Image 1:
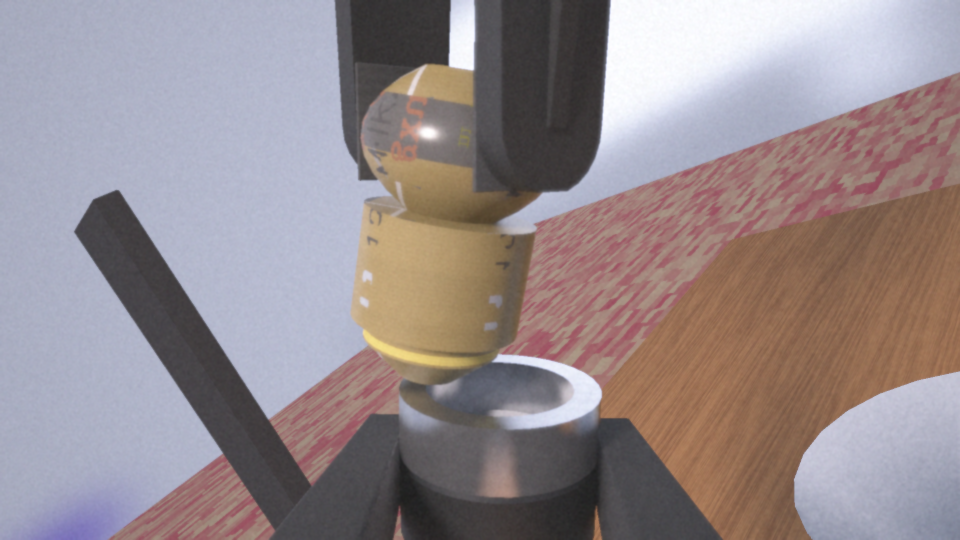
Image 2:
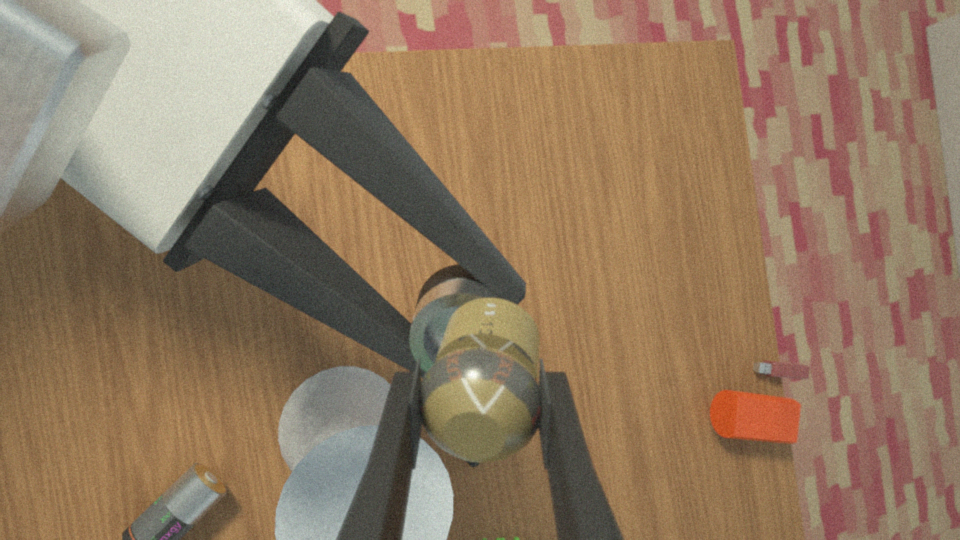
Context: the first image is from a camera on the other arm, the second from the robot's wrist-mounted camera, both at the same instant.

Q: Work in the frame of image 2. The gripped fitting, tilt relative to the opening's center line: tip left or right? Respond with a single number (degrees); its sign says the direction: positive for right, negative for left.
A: 7

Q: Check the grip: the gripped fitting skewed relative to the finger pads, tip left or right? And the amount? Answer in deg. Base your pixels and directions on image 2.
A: Right, 7°

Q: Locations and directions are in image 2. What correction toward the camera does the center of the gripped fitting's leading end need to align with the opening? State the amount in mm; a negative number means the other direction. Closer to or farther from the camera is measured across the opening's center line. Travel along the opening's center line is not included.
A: -7.0

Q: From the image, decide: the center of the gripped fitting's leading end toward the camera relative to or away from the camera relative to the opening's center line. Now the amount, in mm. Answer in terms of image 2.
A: Toward, 7.0 mm

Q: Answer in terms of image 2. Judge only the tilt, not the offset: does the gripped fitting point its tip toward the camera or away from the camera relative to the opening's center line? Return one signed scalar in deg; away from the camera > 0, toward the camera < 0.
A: -5

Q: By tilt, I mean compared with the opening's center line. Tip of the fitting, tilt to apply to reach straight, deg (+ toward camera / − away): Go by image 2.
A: -5°

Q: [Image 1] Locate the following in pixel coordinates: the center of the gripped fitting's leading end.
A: [426, 372]

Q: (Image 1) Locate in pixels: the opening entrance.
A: [499, 386]

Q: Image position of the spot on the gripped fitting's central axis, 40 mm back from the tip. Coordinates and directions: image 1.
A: [465, 122]

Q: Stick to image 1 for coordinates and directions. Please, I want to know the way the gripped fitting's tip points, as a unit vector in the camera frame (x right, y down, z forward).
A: [-0.16, 0.96, 0.23]

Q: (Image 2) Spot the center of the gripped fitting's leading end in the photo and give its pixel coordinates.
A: [495, 321]

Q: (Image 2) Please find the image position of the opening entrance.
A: [461, 340]

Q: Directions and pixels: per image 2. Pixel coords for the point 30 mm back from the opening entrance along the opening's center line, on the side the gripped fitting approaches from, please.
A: [458, 400]

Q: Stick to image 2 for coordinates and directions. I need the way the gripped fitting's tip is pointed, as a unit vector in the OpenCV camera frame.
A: [0.13, -0.46, 0.88]

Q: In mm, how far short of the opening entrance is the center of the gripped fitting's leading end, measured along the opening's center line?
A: 0.9 mm

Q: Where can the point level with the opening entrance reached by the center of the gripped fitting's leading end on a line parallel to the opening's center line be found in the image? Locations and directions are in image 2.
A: [495, 320]

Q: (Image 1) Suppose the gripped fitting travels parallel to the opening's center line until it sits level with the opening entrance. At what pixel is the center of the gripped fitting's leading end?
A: [426, 377]
